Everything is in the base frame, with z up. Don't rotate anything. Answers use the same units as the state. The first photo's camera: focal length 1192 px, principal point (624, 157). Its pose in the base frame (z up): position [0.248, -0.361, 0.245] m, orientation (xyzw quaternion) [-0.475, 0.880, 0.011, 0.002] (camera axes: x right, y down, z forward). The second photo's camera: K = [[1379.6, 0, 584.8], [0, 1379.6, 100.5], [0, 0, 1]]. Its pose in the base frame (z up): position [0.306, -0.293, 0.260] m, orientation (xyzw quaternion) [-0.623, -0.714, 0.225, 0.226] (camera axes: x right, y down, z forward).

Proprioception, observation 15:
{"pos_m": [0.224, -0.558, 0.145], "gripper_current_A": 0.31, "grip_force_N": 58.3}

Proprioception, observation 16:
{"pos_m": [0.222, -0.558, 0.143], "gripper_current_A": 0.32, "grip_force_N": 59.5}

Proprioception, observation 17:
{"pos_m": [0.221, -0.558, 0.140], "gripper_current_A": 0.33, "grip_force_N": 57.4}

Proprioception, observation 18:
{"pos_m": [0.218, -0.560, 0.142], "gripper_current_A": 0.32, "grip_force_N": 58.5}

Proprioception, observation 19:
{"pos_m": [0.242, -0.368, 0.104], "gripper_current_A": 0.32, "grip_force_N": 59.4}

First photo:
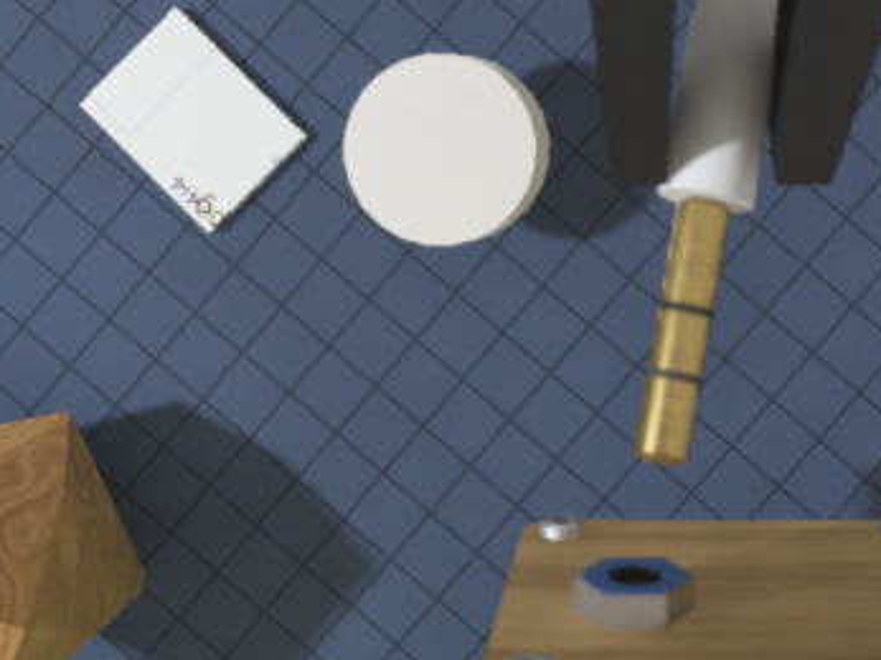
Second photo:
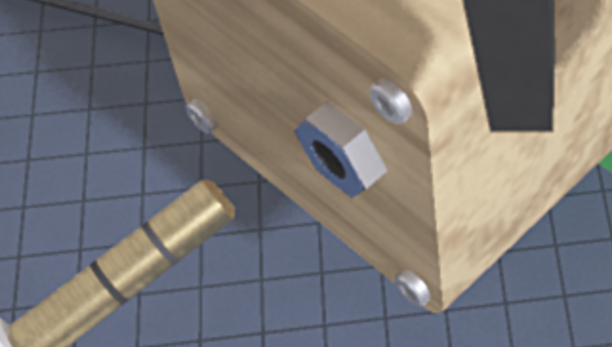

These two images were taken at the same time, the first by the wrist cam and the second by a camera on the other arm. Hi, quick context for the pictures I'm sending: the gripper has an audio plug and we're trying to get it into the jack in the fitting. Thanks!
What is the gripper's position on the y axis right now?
-0.368

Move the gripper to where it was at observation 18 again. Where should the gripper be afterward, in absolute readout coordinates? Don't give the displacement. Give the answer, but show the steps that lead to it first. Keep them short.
Now at [0.242, -0.368, 0.104]
Move by [-0.024, -0.192, 0.038]
x: 0.242 - 0.024 = 0.218
y: -0.368 - 0.192 = -0.560
z: 0.104 + 0.038 = 0.142
=> [0.218, -0.560, 0.142]
